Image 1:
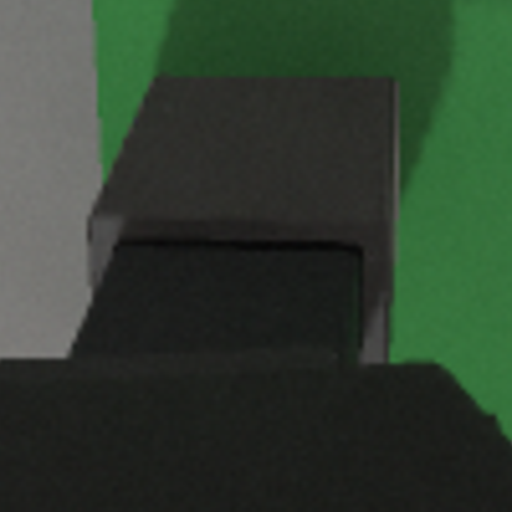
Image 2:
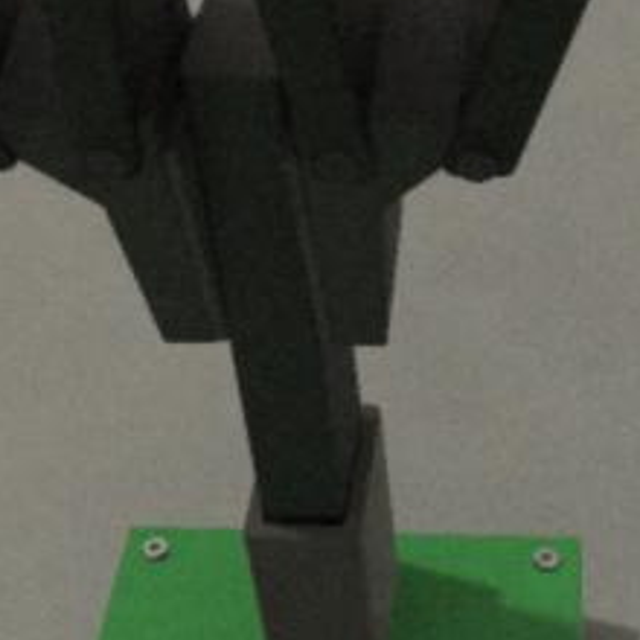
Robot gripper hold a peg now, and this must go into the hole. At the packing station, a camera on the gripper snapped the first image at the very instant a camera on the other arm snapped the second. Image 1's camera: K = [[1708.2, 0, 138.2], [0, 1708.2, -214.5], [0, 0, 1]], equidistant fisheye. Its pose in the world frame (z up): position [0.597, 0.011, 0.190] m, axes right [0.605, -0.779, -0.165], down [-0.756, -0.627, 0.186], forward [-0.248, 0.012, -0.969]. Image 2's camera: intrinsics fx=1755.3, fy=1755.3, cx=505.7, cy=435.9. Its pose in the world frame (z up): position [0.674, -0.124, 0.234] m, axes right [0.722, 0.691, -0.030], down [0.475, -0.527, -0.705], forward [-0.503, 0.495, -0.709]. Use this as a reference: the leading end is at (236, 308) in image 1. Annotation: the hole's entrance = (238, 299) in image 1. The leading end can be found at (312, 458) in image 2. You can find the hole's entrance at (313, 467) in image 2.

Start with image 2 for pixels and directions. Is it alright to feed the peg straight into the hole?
Yes. It's lined up and straight, so push it straight in.
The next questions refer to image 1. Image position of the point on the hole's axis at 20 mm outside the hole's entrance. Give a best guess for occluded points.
(209, 416)
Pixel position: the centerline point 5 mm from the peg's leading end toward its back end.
(229, 335)
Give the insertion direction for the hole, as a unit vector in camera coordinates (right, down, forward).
[0.16, -0.19, 0.97]
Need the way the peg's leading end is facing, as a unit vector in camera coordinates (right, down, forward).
[0.17, -0.19, 0.97]
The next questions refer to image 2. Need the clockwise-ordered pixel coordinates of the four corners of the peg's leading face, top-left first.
(283, 404), (362, 405), (343, 516), (259, 514)
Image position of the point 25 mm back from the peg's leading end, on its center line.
(292, 325)
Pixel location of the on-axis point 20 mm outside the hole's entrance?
(297, 363)
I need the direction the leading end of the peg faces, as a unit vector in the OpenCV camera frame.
[0.03, 0.71, 0.70]
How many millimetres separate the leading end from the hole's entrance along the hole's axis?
1.8 mm
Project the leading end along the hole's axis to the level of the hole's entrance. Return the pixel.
(314, 467)
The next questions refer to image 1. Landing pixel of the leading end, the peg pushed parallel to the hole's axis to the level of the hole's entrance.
(238, 298)
